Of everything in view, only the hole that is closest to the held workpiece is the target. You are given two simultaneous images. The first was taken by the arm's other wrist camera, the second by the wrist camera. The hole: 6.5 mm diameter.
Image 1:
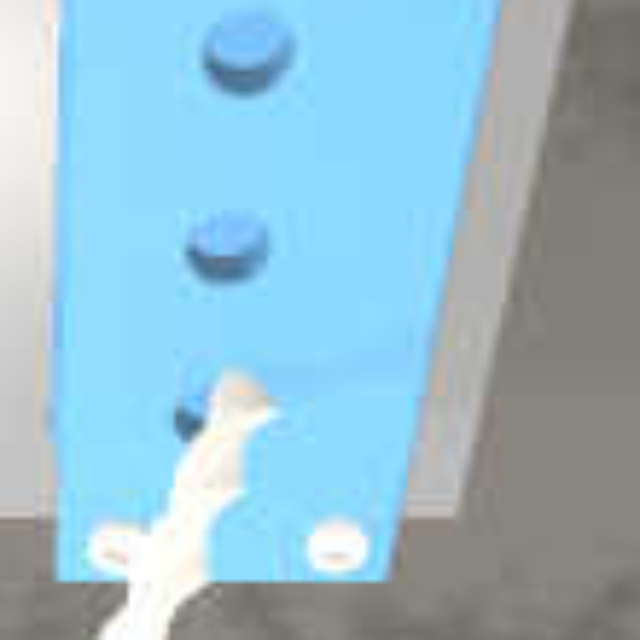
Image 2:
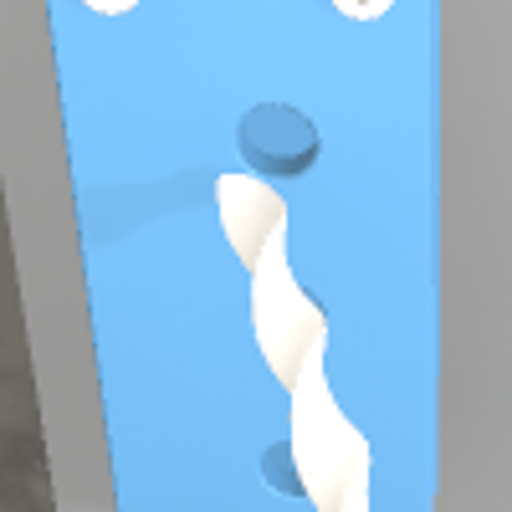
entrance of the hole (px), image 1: (214, 418)
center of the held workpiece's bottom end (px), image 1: (249, 393)
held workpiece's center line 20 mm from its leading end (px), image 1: (200, 505)
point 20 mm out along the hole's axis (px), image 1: (236, 579)
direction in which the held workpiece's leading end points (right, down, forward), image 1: [0.27, -0.52, 0.81]
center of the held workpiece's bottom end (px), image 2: (246, 189)
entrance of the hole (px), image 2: (276, 144)
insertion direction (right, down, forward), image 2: [0.02, -0.64, 0.77]
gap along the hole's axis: 1.1 mm
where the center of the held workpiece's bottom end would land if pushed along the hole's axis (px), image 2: (248, 182)
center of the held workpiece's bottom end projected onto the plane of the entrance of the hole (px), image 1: (247, 384)
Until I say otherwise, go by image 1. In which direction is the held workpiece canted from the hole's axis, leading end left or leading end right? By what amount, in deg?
14° right
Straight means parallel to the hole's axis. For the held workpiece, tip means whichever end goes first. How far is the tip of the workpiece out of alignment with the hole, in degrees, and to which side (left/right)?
14 degrees, right
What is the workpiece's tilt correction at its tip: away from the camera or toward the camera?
The tip needs 15° toward the camera.
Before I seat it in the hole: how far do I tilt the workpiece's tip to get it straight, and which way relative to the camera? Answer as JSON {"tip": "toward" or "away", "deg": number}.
{"tip": "toward", "deg": 15}
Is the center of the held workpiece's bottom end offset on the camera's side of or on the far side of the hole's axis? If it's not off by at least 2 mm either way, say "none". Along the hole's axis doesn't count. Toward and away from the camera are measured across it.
camera's side
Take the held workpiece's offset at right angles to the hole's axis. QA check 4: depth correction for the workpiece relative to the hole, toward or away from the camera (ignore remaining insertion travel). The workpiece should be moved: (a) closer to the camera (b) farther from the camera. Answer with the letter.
b
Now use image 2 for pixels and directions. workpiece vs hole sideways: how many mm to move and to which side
1.5 mm, right
